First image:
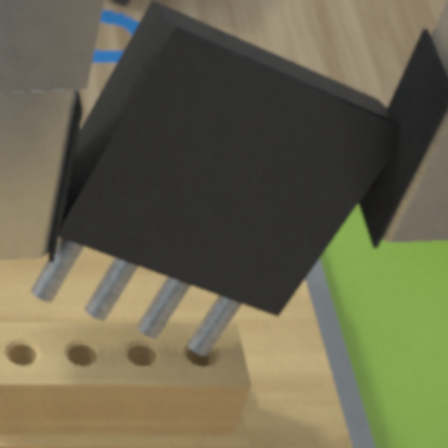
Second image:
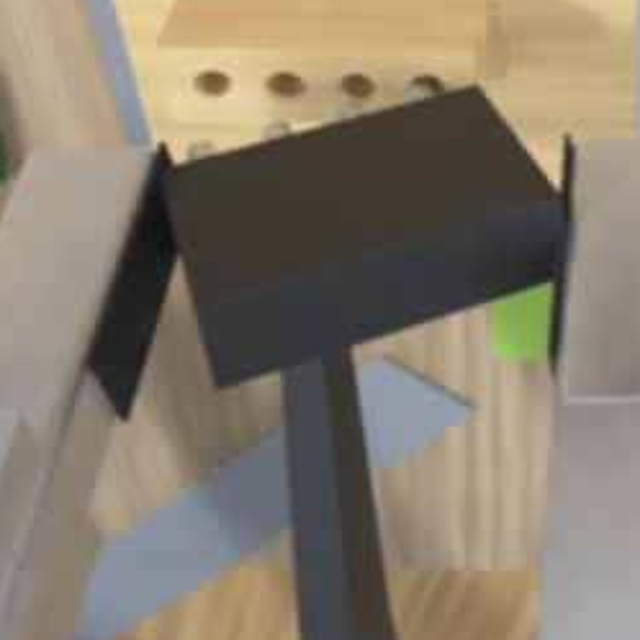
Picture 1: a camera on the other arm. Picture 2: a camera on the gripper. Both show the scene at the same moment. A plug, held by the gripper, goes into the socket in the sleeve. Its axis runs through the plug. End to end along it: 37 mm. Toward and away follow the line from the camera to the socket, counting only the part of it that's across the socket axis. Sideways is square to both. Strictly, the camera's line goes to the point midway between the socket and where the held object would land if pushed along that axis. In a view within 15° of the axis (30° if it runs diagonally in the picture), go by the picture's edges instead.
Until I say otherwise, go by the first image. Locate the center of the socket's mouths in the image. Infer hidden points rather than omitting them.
(112,353)
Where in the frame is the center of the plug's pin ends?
(121,322)
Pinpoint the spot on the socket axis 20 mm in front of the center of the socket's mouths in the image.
(138,242)
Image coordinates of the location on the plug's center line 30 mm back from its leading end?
(249,117)
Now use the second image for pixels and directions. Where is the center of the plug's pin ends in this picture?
(314,123)
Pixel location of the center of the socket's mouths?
(321,88)
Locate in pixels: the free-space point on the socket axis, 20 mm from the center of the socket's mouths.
(285,218)
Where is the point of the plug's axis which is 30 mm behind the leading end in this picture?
(377,254)
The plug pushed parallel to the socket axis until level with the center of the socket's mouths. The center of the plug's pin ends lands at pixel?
(324,88)
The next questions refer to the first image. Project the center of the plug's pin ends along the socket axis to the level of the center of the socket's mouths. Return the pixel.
(114,352)
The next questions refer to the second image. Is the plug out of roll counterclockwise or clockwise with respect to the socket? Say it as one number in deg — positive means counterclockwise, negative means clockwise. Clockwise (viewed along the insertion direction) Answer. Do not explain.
3
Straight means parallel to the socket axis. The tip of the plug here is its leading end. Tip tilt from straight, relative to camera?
24° away from the camera.
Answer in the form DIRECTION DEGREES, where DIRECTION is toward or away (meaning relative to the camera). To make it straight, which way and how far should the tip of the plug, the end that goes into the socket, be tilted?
toward 24
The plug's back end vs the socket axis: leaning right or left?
Right
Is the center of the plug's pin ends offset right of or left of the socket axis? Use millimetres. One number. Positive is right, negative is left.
0.2
